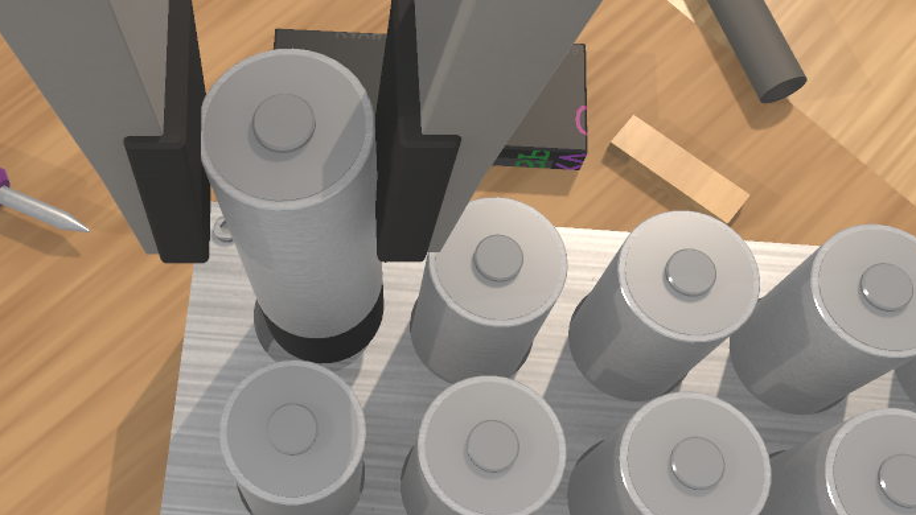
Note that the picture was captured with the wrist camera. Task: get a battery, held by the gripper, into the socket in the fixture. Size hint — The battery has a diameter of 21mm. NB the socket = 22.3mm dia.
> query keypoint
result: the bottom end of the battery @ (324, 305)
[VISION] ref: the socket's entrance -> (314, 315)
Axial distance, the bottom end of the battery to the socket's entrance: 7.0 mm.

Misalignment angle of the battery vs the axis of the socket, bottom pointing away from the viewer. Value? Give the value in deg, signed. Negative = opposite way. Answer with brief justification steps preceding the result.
Bottom at (324, 305)
50 mm back along its center line: (299, 193)
If it were straight, that would be at (319, 189)
The difference has a component of 2.9 px toward the viewer
At about 6.86 px/mm, that's 2.9 / 6.86 = 0.4 mm
Its back end leans asin(0.4 / 50) = 0° that way
Answer: 0
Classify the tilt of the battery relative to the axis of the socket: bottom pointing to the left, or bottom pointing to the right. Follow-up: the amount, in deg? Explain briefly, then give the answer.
Bottom at (324, 305)
50 mm back along its center line: (299, 193)
If it were straight, that would be at (319, 189)
The difference has a component of 20.5 px to the left
At about 7.51 px/mm, that's 20.5 / 7.51 = 2.7 mm
Its back end leans asin(2.7 / 50) = 3° that way, so its bottom points to the right
Answer: 3° right
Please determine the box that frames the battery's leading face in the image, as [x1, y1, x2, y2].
[264, 250, 383, 363]
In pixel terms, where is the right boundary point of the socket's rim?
(376, 312)
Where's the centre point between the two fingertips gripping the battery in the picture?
(292, 195)
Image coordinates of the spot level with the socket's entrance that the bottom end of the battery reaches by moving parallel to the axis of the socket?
(324, 317)
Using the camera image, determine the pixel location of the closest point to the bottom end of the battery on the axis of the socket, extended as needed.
(314, 303)
